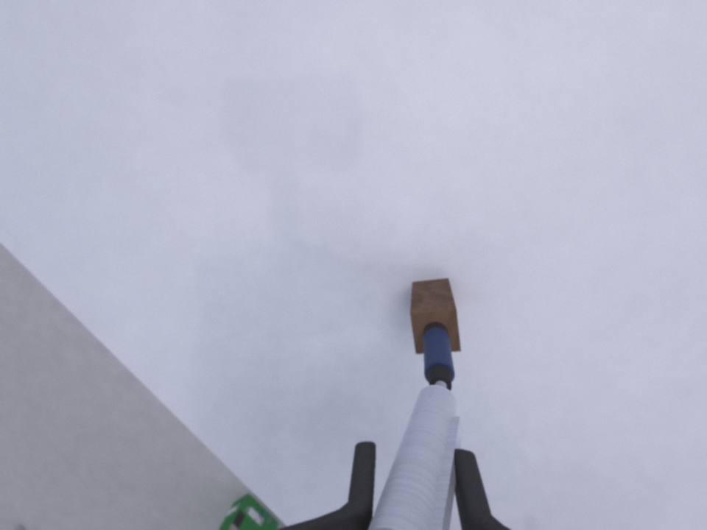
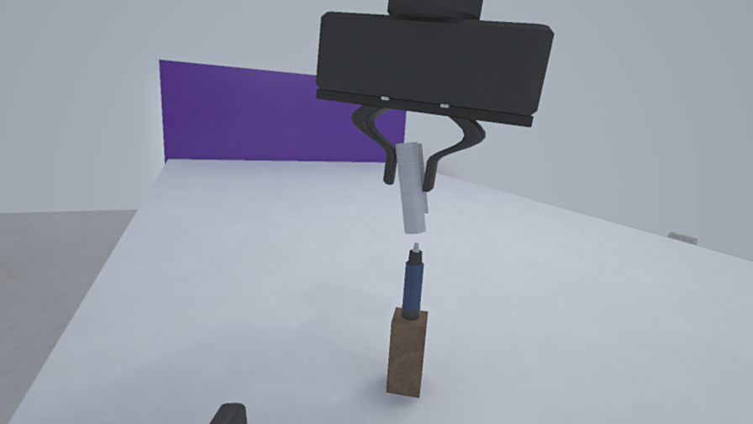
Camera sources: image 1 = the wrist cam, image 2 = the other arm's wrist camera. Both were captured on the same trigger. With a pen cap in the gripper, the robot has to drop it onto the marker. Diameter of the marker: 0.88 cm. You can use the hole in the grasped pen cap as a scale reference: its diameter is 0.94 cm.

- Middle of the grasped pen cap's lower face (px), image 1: [437, 402]
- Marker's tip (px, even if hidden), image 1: [441, 394]
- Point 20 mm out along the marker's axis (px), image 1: [445, 435]
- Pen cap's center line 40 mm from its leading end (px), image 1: [411, 500]
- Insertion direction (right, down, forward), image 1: [0.18, -0.27, 0.95]
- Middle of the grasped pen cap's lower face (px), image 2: [415, 232]
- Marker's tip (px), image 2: [416, 243]
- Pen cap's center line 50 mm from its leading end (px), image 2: [407, 149]
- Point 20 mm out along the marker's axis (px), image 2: [419, 211]
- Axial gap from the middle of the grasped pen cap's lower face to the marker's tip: 6.6 mm
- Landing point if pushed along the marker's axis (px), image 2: [414, 242]
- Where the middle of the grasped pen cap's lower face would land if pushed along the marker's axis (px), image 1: [436, 390]

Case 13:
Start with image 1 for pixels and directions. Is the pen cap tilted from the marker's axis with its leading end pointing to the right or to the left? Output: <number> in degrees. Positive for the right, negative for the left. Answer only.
10.9

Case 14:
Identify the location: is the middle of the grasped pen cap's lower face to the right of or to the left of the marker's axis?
Left

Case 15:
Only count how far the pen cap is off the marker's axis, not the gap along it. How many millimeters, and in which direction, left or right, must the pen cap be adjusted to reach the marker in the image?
1.4 mm, right

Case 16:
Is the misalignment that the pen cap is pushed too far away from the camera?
No

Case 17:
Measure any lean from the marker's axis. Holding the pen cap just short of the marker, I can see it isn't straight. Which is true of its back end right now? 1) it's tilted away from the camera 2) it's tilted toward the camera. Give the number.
2

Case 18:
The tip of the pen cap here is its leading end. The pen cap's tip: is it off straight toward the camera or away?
Away, by 4.0°.
